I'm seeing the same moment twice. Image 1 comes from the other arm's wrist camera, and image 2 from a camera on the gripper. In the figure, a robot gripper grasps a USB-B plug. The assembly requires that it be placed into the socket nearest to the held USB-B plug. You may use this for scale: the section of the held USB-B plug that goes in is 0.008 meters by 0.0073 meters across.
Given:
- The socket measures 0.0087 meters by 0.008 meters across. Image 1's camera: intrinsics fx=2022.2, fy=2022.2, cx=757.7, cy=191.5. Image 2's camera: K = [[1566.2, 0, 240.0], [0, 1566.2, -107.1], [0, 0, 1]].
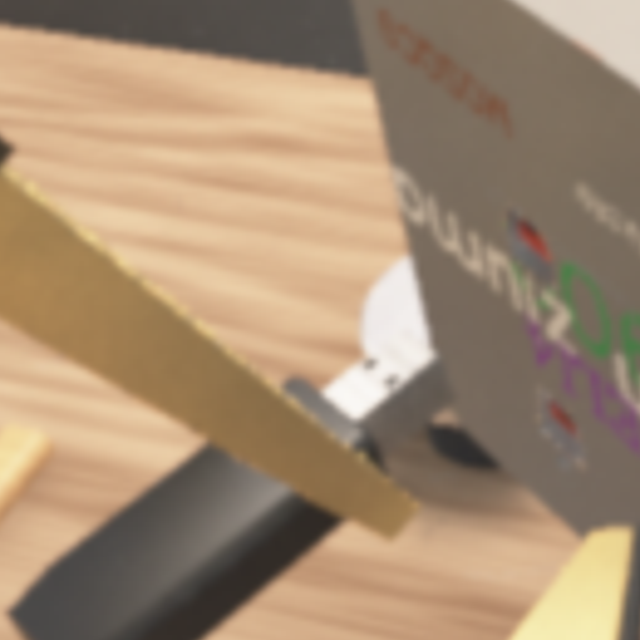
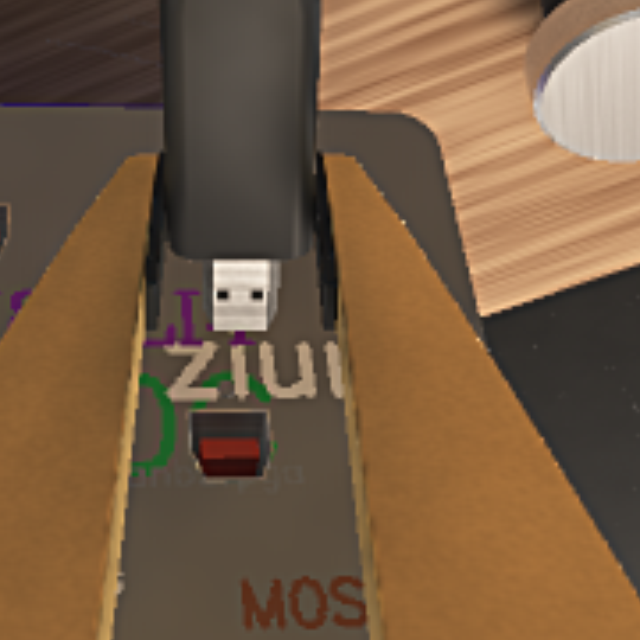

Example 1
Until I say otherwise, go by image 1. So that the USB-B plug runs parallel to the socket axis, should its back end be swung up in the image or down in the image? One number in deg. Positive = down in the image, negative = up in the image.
-9
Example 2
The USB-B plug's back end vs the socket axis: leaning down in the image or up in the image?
down
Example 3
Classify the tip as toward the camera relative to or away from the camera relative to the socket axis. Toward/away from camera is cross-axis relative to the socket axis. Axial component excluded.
away
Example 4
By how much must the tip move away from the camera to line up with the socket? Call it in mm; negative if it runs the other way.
-5.3
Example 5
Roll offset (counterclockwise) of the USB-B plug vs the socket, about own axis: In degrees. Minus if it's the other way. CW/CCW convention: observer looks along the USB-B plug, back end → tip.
-5
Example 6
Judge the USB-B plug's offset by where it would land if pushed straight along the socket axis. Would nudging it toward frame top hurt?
No
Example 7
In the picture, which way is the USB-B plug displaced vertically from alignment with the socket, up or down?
Down
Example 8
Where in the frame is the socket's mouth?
(529, 246)
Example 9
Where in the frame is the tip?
(427, 361)
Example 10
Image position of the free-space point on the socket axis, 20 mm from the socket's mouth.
(376, 331)
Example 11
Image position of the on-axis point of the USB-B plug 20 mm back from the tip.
(285, 475)
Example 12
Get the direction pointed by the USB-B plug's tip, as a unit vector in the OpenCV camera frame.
[0.68, -0.57, 0.47]
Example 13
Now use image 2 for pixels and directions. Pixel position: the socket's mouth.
(231, 444)
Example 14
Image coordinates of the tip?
(240, 304)
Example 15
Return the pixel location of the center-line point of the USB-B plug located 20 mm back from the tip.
(240, 170)
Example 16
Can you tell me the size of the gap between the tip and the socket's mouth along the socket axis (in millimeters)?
15.1
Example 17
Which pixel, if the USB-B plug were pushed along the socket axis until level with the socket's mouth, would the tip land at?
(224, 382)
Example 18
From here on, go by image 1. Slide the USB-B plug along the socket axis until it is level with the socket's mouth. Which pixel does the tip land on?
(538, 298)
